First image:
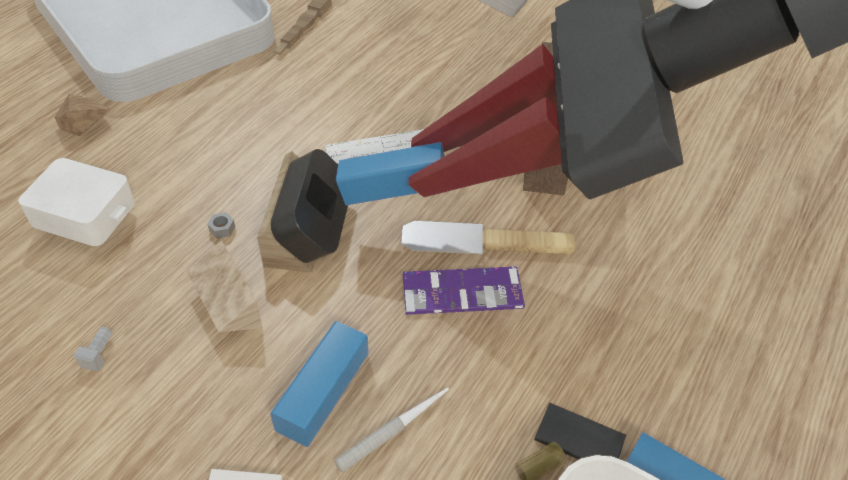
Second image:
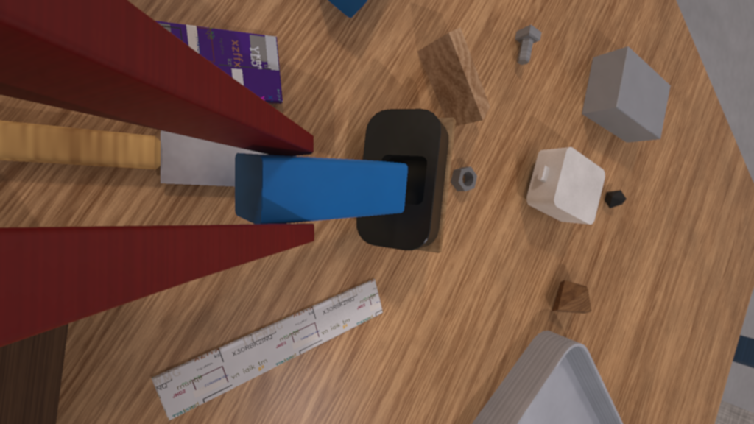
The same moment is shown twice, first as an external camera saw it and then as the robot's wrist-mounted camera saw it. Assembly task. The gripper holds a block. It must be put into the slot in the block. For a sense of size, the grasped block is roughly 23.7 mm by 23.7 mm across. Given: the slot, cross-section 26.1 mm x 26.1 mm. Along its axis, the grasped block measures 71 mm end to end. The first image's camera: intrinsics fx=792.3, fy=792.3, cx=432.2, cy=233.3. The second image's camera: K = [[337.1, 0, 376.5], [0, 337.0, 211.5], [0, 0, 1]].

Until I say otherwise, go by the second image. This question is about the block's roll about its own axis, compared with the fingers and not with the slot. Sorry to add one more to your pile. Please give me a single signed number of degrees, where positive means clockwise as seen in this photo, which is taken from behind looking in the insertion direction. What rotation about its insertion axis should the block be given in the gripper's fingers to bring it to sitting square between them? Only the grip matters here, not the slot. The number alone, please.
-11.9

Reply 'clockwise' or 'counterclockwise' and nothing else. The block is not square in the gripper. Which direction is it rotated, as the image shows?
clockwise

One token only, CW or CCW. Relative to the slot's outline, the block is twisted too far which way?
CW

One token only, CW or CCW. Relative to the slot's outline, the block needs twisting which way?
CCW

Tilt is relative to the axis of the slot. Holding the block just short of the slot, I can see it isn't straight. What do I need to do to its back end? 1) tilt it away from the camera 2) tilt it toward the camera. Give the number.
2

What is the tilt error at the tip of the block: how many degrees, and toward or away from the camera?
21.7° toward the camera

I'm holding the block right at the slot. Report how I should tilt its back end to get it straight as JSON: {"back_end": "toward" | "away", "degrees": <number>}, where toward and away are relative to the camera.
{"back_end": "toward", "degrees": 21.7}

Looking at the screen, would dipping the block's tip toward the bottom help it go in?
Yes

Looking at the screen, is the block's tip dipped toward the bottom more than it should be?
No

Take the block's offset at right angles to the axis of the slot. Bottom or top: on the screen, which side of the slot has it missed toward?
bottom

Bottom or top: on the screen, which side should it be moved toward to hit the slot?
top
